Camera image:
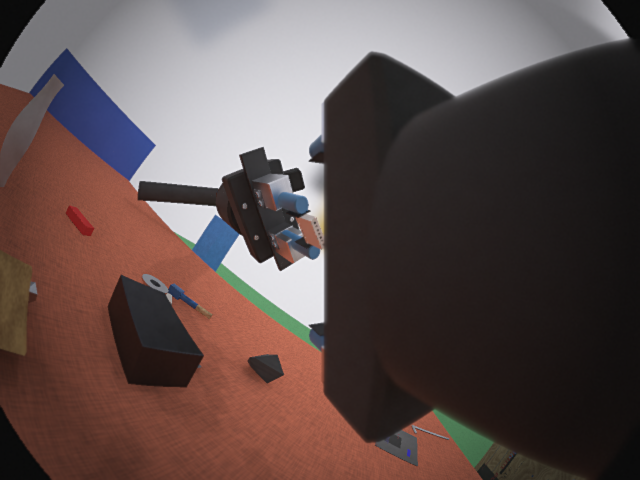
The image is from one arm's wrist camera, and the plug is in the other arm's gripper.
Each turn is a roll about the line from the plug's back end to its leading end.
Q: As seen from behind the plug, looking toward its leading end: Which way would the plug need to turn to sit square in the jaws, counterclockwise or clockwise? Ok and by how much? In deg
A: counterclockwise, 6 degrees
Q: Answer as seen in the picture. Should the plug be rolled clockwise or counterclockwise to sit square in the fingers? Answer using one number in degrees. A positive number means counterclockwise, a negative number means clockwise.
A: -6
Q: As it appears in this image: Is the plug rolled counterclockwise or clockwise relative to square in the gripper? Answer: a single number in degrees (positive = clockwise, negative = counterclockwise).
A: -6
